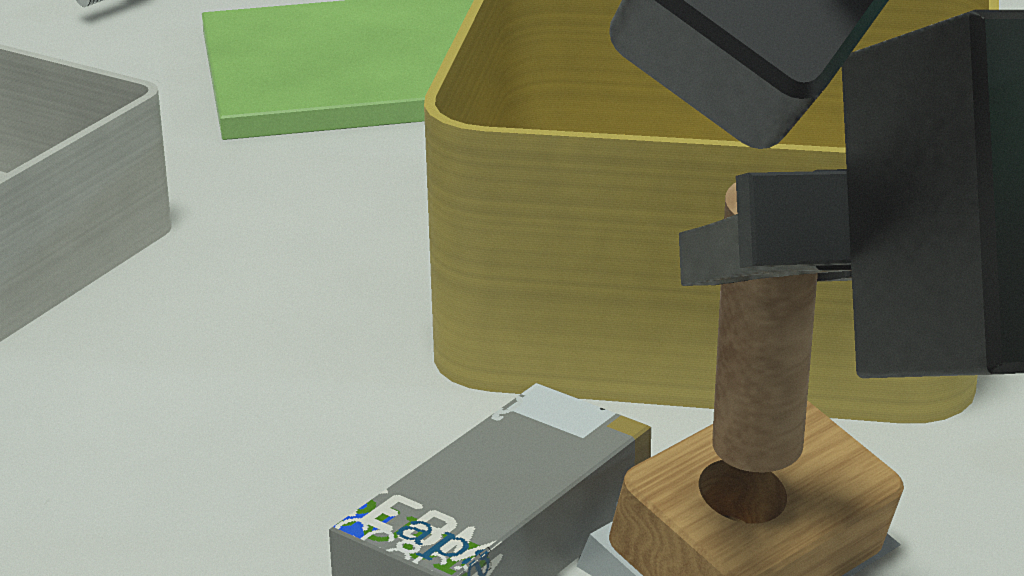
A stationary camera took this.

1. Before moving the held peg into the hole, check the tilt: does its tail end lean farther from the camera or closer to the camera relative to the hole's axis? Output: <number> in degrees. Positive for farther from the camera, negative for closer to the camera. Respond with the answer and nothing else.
2
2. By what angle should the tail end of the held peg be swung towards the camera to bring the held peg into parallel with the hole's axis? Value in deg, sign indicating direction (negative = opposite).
2
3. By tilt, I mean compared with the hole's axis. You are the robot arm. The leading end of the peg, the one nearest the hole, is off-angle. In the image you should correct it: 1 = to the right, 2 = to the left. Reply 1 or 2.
2
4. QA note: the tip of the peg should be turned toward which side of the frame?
Left
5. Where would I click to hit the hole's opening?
(742, 490)
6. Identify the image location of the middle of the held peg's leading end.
(757, 443)
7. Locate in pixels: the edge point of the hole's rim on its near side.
(733, 520)
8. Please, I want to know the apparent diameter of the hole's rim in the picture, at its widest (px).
91
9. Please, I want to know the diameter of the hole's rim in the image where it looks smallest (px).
61
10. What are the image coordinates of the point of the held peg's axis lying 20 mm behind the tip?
(763, 364)
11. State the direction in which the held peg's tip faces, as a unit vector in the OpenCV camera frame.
[0.01, 0.82, 0.57]
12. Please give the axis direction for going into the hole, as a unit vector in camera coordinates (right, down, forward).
[-0.16, 0.76, 0.64]
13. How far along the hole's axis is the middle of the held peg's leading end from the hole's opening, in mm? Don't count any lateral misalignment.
13.7 mm
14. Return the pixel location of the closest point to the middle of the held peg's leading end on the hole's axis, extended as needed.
(757, 443)
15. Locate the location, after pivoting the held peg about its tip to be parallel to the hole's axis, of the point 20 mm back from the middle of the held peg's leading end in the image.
(780, 370)
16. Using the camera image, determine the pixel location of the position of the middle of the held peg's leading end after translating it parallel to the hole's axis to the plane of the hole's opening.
(742, 490)
